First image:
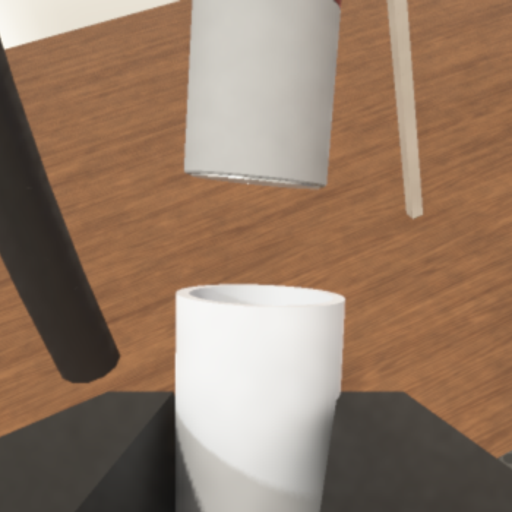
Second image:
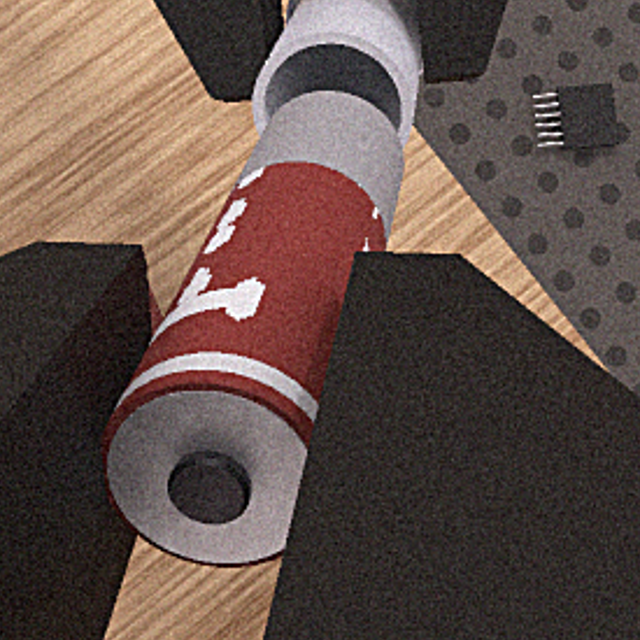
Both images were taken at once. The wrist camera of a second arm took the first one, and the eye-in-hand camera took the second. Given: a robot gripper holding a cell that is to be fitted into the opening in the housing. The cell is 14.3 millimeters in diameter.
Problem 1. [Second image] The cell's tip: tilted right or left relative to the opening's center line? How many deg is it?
right, 1°
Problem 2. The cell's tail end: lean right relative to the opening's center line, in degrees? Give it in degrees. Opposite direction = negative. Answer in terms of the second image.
-1
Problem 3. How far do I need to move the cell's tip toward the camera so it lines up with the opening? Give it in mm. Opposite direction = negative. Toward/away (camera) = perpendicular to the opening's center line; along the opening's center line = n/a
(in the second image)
1
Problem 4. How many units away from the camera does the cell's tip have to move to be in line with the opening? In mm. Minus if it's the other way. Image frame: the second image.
-1
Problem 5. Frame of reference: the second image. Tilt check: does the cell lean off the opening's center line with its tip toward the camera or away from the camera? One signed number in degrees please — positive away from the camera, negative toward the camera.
-2
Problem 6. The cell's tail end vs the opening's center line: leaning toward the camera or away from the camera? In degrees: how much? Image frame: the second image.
away, 2°
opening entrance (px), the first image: (262, 294)
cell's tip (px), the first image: (256, 182)
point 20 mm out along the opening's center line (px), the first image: (267, 92)
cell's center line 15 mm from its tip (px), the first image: (266, 27)
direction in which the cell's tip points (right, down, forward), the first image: [-0.09, 0.98, 0.17]
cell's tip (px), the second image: (332, 158)
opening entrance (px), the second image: (332, 110)
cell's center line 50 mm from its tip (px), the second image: (212, 481)
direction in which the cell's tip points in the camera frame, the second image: [0.06, -0.44, 0.90]
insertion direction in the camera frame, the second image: [0.03, -0.41, 0.91]
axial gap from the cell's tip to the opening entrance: 11 mm
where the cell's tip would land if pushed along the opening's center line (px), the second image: (344, 120)
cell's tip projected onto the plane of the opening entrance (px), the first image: (253, 292)
